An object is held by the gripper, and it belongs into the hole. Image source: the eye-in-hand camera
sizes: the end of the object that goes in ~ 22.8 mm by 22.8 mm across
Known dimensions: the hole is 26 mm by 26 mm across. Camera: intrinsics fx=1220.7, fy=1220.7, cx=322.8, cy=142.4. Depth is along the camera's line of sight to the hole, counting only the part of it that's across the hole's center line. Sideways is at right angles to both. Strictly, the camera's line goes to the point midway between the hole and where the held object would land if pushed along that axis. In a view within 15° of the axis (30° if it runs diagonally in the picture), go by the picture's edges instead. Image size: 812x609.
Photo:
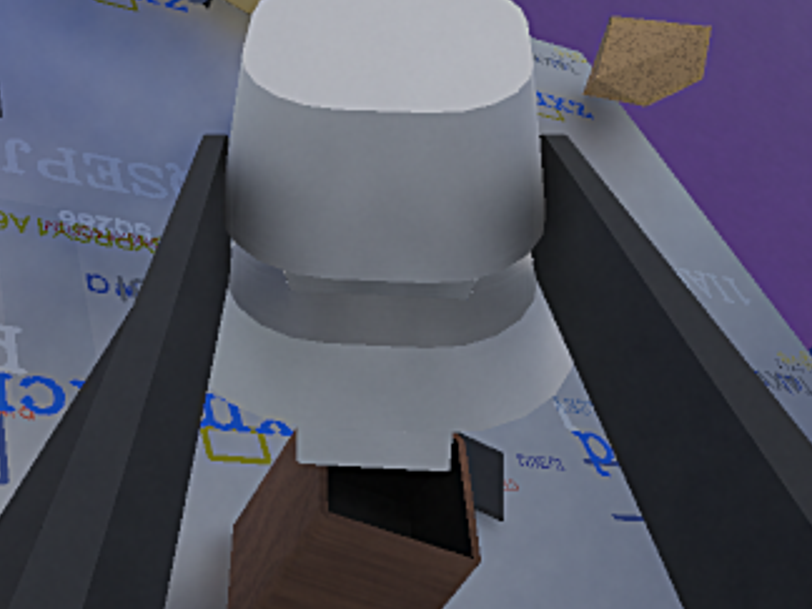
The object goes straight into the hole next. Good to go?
Not yet. Tilt the object's rear end 22° right and 14° farther from the camera, pivoting on its bottom. Turn it 4° counterclockwise, as seen from its rear end. Shift the object 8.2 mm right and 7.9 mm farther from the camera. Then push it straight in.

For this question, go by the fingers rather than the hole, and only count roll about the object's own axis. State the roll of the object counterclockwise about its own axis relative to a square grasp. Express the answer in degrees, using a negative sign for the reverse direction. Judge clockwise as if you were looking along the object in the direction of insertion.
-4

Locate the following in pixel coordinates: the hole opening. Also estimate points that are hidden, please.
(397, 473)

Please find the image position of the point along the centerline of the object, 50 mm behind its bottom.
(384, 151)

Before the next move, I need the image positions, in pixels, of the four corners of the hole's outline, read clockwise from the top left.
(326, 393), (457, 439), (473, 558), (327, 511)

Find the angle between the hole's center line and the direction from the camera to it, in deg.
51°

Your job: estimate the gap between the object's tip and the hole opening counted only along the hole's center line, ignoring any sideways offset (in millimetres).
13.3 mm

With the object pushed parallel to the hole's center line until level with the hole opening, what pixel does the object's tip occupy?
(338, 468)

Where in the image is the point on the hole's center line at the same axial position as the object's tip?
(434, 421)

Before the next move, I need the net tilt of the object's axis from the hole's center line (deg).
26°
